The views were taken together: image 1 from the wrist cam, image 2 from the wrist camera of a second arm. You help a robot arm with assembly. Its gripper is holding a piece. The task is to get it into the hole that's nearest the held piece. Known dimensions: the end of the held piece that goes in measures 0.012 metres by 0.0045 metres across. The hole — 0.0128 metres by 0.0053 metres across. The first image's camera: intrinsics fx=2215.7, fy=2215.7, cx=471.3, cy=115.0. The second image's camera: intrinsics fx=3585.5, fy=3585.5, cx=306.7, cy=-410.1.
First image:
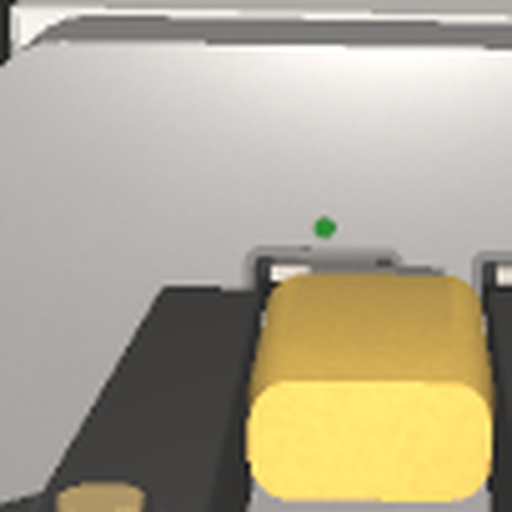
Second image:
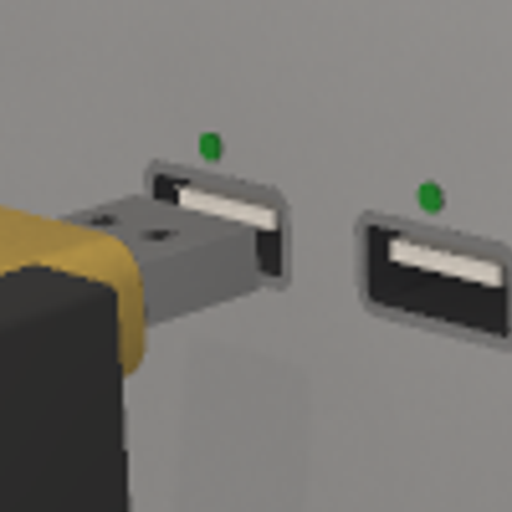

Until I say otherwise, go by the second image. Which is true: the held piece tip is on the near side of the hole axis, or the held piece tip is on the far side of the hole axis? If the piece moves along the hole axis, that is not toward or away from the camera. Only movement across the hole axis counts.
Near side
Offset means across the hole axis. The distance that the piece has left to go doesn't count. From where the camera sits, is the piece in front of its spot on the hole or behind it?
in front
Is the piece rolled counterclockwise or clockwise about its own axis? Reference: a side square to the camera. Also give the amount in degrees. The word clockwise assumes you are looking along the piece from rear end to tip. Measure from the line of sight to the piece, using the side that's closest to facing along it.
21° clockwise
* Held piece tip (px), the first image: [375, 290]
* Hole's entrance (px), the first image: [324, 285]
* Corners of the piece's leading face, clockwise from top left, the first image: [308, 264], [443, 266], [442, 315], [307, 313]
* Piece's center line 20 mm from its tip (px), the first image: [373, 352]
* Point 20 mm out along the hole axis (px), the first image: [316, 344]
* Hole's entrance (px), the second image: [217, 224]
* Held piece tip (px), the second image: [197, 241]
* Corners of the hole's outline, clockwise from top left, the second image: [153, 171], [279, 202], [283, 278], [157, 245]
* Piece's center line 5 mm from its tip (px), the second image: [140, 259]
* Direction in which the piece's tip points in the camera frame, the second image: [0.72, -0.11, 0.69]
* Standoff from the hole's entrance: 6 mm
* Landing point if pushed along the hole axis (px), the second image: [264, 220]
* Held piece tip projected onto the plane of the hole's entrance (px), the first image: [376, 274]
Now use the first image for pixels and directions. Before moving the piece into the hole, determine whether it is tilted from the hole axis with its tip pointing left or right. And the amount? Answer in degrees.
0°
